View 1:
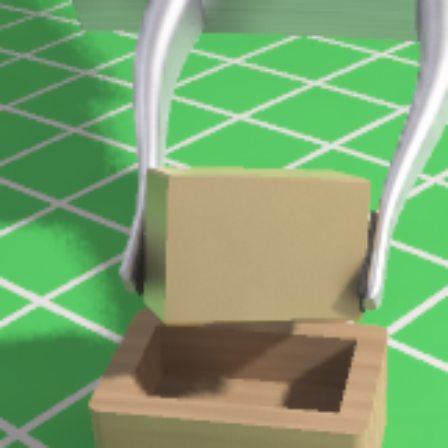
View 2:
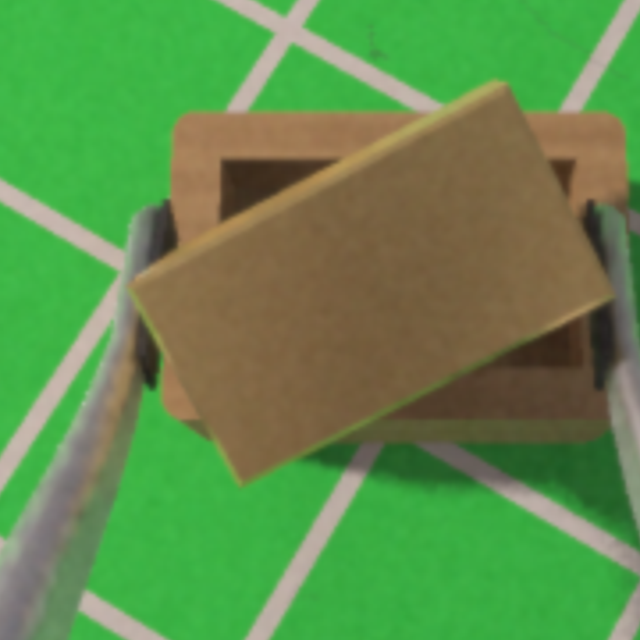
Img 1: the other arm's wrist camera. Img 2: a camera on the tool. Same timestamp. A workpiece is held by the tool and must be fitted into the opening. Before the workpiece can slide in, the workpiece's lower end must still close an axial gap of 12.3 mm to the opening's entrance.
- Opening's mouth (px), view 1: (242, 365)
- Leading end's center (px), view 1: (250, 312)
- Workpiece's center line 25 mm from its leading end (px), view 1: (255, 190)
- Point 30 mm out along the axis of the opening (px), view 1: (235, 240)
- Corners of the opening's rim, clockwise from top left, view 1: (157, 324), (357, 339), (339, 413), (122, 394)
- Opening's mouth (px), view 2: (398, 261)
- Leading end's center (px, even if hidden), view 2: (380, 250)
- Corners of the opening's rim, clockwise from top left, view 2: (221, 158), (577, 158), (582, 368), (214, 368)
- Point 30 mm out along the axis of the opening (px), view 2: (394, 192)
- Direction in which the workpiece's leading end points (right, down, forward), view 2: [0.00, -0.16, 0.99]
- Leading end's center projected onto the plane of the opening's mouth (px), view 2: (383, 274)
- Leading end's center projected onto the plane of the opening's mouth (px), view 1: (253, 362)

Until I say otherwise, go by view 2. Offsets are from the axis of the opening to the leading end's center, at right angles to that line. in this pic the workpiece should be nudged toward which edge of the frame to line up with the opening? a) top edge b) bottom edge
a

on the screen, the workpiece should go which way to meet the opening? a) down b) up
b

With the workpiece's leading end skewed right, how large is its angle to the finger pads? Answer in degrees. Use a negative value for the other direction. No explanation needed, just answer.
0

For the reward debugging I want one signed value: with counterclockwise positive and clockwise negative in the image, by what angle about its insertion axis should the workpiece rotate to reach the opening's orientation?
-28°

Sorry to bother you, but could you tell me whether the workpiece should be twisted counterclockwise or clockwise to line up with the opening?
Clockwise

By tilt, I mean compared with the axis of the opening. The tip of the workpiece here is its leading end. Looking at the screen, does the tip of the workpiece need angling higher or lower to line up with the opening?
Lower

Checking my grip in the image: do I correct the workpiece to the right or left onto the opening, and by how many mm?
Right, 2 mm

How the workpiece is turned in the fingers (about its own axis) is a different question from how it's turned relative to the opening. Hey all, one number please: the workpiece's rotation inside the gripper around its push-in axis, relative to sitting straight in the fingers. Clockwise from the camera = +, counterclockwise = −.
-28°

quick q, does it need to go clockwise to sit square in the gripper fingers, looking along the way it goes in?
yes
